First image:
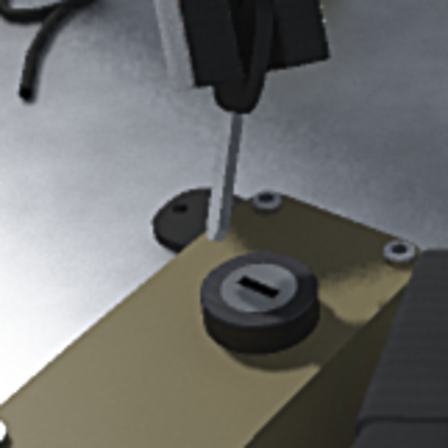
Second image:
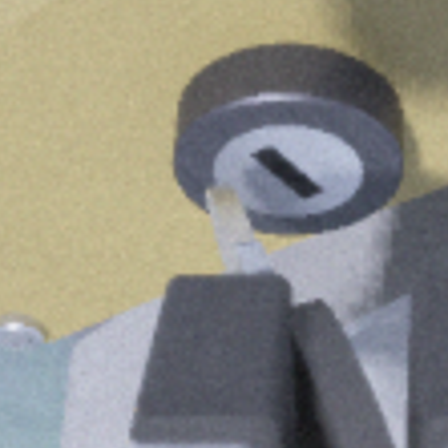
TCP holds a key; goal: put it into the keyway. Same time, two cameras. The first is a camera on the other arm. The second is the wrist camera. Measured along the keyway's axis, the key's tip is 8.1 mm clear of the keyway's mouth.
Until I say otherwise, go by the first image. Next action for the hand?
Tilt the key's rear end 13° left and 22° towards the camera, pivoting on its leading end. Twist it 34° counterclockwise, as seen from its rear end. Move the key 7.1 mm right and 5.6 mm towards the camera. Then guide it straight in.
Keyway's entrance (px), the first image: (258, 287)
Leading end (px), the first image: (214, 239)
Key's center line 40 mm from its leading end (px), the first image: (244, 25)
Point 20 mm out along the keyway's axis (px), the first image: (249, 199)
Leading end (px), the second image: (218, 197)
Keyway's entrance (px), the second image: (288, 172)
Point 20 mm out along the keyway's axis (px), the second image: (282, 352)
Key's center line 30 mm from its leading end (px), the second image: (318, 426)
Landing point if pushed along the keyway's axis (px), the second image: (223, 127)
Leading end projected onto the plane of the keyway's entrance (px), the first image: (219, 273)

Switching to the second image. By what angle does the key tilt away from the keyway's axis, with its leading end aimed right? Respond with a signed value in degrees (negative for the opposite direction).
-16
